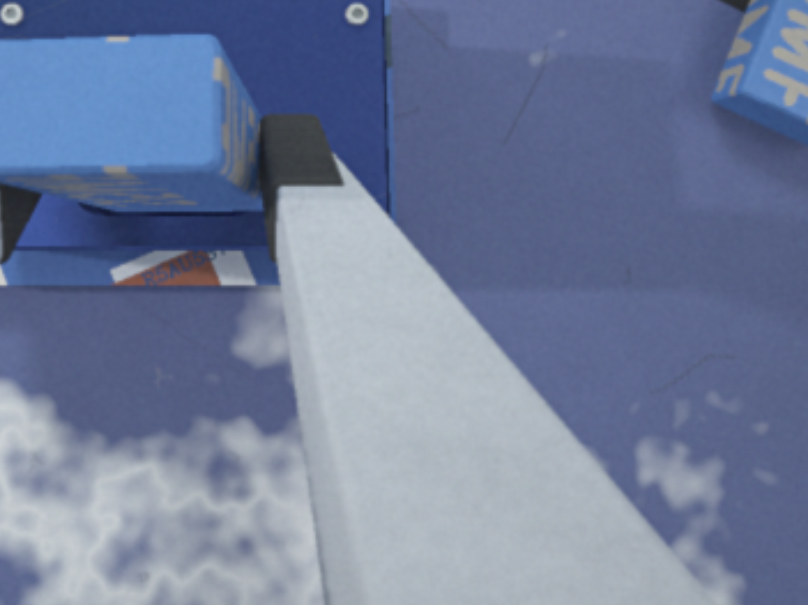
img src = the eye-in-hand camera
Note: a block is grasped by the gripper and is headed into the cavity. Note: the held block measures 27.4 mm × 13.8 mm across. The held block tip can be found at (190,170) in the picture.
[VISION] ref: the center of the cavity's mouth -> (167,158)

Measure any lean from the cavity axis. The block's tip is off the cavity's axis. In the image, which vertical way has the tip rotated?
Down

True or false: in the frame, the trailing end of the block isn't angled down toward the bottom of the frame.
True

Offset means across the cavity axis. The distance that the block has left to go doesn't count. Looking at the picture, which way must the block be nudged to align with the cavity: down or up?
Up

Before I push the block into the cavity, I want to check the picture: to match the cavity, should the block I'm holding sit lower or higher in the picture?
higher

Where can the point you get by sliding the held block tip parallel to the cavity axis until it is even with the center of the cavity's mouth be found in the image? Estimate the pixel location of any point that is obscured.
(192,176)

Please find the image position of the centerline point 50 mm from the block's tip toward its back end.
(118,125)

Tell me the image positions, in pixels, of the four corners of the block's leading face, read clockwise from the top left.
(115,134), (267,132), (268,207), (114,208)

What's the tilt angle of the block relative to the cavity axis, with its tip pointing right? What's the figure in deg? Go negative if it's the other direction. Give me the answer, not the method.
7.9

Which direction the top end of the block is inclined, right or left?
It is inclined to the left.

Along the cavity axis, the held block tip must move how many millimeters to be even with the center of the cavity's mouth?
Hard to tell from nearly end-on: about 6 to 24 mm. A look from the side would help.

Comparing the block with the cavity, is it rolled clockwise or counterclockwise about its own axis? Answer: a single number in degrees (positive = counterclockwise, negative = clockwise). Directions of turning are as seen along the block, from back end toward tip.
0.0

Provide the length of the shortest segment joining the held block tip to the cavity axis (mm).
5.7 mm
